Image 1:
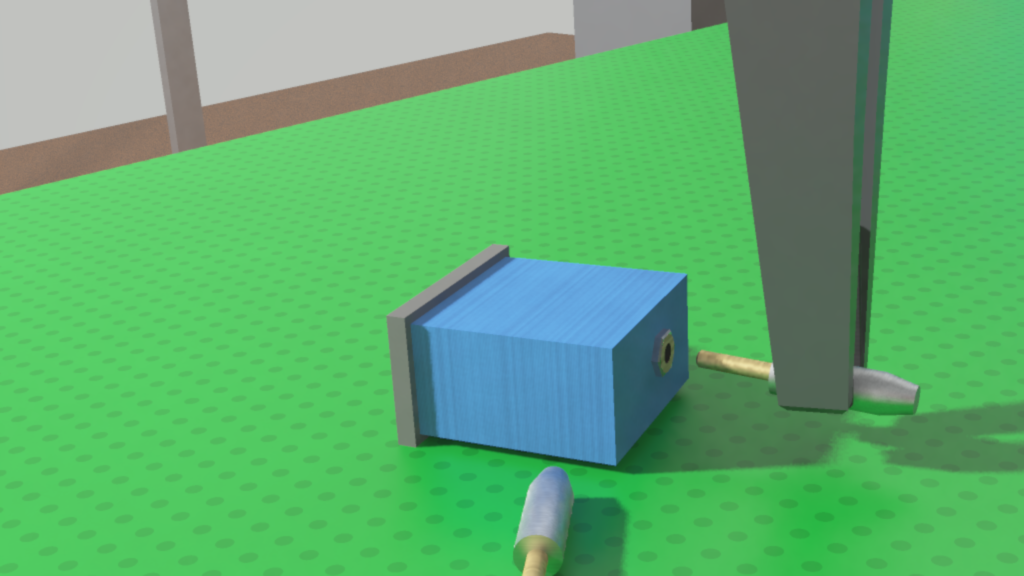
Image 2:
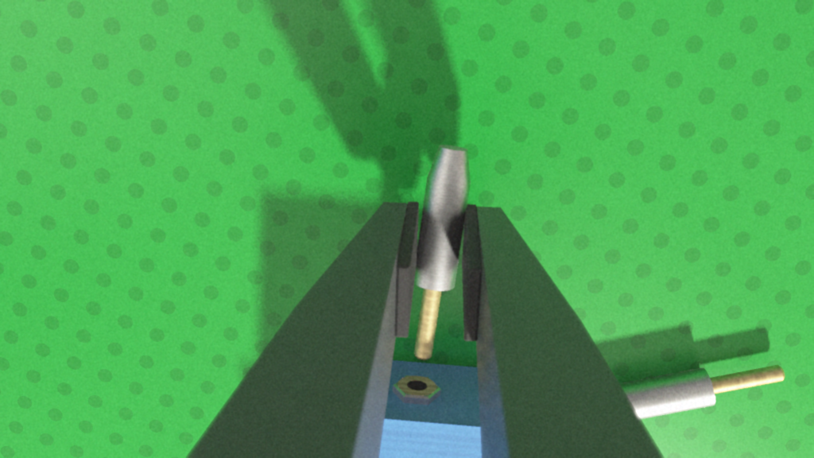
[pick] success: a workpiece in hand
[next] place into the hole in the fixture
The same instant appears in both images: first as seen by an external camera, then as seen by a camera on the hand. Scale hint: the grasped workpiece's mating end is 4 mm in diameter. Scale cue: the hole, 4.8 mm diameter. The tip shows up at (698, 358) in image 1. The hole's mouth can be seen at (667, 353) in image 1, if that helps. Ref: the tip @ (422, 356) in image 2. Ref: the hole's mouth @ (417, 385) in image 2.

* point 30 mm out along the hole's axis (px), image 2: (428, 264)
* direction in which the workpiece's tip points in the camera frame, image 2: [-0.13, 0.96, 0.26]
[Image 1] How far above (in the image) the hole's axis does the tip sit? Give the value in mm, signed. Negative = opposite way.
0
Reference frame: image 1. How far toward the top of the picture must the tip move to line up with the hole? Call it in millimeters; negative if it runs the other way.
0
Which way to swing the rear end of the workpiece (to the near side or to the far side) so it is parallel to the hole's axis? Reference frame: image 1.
far side
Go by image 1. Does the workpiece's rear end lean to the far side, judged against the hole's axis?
no
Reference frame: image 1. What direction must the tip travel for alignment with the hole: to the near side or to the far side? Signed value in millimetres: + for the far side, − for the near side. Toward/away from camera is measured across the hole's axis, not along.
1
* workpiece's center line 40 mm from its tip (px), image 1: (875, 392)
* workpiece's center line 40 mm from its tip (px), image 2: (447, 187)
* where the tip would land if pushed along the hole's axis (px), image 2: (419, 385)
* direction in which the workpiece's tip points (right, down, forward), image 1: [-0.88, -0.16, 0.45]
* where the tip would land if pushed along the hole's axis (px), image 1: (666, 354)
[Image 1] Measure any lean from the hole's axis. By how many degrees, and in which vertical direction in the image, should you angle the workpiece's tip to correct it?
3.8° down
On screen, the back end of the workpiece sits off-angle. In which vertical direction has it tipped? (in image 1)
Down
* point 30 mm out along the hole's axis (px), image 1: (797, 369)
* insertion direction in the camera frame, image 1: [-0.90, -0.09, 0.42]
